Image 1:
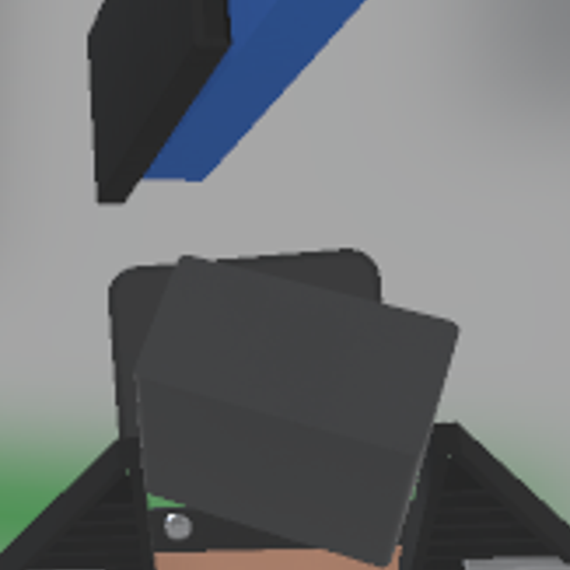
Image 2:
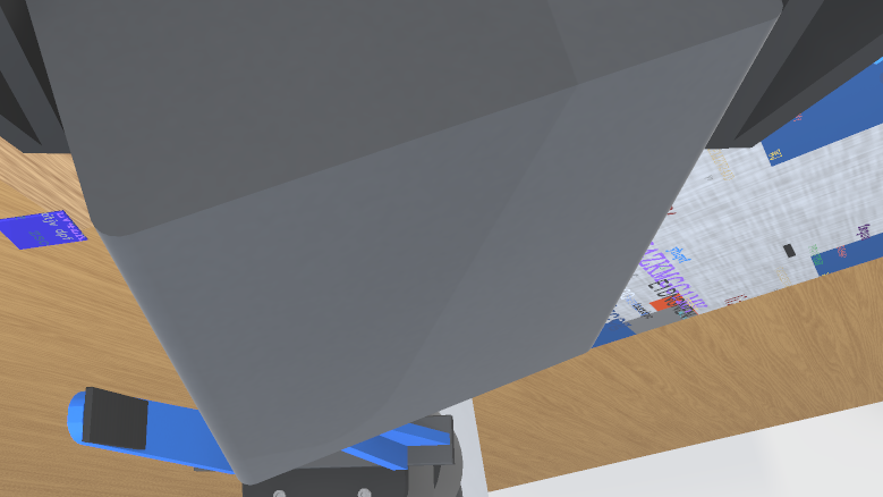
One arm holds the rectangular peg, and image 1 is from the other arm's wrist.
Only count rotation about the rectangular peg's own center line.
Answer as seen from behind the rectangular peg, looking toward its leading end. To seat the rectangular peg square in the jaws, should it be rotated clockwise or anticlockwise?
Clockwise

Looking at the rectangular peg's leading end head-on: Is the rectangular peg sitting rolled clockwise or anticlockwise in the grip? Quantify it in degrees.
22° clockwise
